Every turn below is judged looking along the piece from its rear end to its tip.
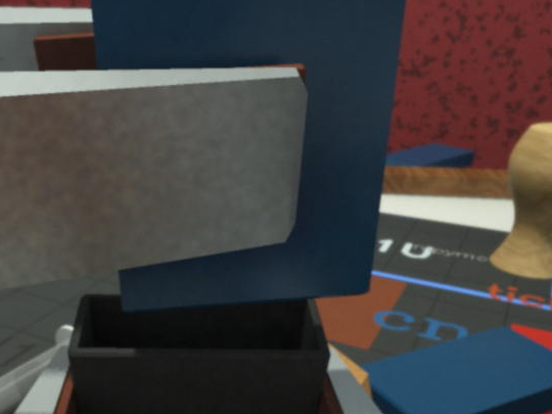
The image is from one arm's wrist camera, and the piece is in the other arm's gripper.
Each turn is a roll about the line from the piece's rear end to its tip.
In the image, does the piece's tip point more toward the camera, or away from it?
away
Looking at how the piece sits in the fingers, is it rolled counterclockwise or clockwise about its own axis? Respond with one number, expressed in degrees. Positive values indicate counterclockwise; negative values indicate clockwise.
5.0
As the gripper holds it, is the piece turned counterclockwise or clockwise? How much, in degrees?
5.0 degrees counterclockwise
